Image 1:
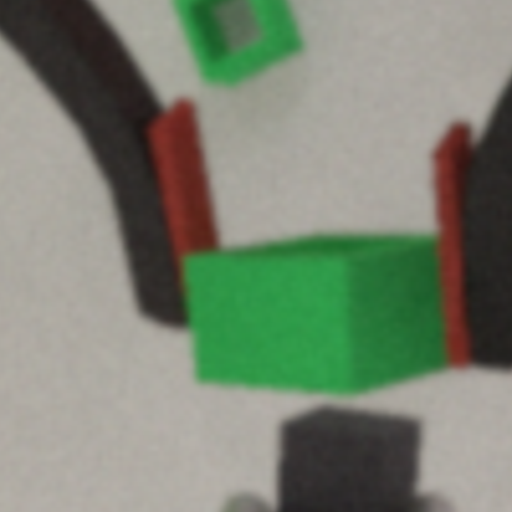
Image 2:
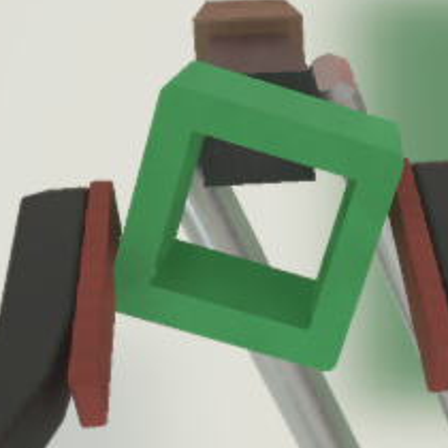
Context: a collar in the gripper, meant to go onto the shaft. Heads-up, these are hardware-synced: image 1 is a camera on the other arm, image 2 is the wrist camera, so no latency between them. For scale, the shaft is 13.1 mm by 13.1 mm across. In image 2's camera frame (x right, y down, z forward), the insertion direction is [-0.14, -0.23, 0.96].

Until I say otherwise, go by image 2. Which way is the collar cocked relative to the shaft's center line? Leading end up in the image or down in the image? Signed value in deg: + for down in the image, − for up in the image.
-3

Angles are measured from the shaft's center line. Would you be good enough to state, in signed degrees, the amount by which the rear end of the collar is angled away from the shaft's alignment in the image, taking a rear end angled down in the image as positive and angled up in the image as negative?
+3°

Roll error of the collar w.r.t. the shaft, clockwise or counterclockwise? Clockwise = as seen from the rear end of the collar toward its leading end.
clockwise

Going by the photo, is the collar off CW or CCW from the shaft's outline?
It's off 19° CW.

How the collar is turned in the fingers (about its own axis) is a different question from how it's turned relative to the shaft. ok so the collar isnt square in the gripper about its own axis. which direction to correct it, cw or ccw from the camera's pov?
ccw

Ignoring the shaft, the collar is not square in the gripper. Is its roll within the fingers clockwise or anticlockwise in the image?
Clockwise

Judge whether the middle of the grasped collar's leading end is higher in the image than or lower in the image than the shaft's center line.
lower

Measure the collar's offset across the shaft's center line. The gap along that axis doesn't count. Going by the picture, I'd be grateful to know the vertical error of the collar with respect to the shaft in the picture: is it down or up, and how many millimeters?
Down, 6 mm

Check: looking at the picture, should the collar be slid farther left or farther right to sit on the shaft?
Farther left

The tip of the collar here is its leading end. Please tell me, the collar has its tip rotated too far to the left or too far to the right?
Too far to the right.
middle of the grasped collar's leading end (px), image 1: (341, 371)
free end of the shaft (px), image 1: (353, 419)
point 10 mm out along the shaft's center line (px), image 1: (358, 336)
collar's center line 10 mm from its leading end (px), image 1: (335, 282)
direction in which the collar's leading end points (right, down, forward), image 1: [0.06, 0.96, 0.26]
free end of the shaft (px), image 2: (257, 129)
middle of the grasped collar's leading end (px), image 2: (266, 193)
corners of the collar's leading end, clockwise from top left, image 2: (188, 57), (402, 124), (338, 318), (134, 259)
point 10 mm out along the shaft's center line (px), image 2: (258, 144)
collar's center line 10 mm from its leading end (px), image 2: (256, 220)
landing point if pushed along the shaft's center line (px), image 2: (264, 180)
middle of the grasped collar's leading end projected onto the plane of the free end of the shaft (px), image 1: (338, 429)
